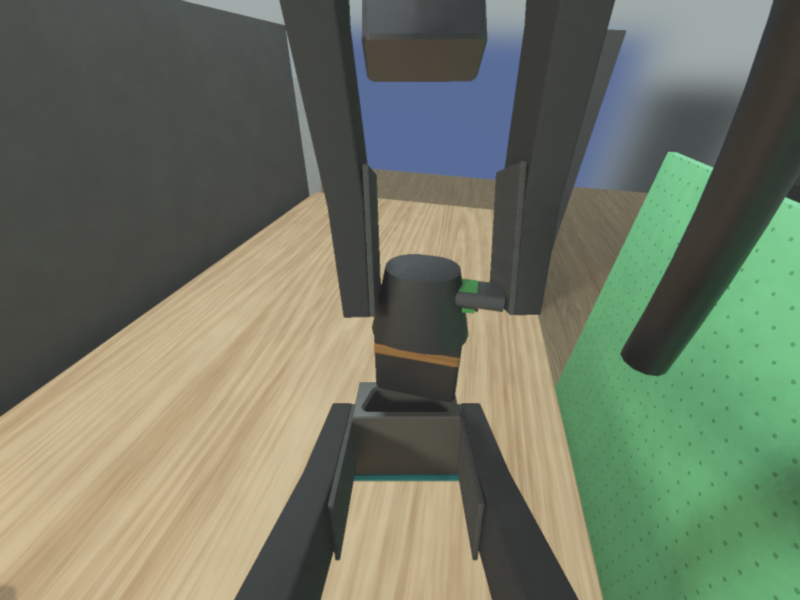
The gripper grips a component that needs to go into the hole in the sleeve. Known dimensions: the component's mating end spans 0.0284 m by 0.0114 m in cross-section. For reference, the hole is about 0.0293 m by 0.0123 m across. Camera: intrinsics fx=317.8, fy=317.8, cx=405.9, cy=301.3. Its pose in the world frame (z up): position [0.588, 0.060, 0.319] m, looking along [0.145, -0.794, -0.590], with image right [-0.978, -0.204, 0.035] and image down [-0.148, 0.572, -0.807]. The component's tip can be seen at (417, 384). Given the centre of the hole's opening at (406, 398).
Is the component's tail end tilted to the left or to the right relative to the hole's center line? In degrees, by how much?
1° right
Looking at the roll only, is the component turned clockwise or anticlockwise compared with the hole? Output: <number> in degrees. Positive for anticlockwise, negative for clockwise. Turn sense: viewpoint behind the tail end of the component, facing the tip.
-14
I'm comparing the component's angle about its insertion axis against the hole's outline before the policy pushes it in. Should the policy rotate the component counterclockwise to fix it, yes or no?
Yes.
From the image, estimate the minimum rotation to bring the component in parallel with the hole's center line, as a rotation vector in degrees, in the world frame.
[8, 3, 0]
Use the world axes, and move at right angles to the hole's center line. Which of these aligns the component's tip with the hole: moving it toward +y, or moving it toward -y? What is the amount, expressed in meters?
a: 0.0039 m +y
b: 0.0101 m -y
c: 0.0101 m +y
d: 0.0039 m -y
a
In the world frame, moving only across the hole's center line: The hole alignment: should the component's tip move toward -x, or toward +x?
+x
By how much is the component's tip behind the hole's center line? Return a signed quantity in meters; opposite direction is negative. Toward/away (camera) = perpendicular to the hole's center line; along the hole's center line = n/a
0.0033
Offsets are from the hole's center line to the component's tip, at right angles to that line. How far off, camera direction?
3.3 mm too far from the camera.
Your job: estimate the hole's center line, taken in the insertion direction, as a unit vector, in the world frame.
[-0.08, 0.21, -0.97]
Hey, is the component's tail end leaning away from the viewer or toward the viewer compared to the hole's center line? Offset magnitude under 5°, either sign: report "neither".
Toward
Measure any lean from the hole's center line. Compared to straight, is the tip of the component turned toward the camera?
No
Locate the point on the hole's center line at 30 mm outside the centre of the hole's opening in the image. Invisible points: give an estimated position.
(406, 324)
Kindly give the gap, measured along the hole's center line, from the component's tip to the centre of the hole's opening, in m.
0.0037
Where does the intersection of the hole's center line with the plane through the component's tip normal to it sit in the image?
(406, 389)
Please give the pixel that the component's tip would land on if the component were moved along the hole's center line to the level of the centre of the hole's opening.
(416, 392)
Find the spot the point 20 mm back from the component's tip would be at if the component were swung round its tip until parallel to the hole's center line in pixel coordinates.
(417, 336)
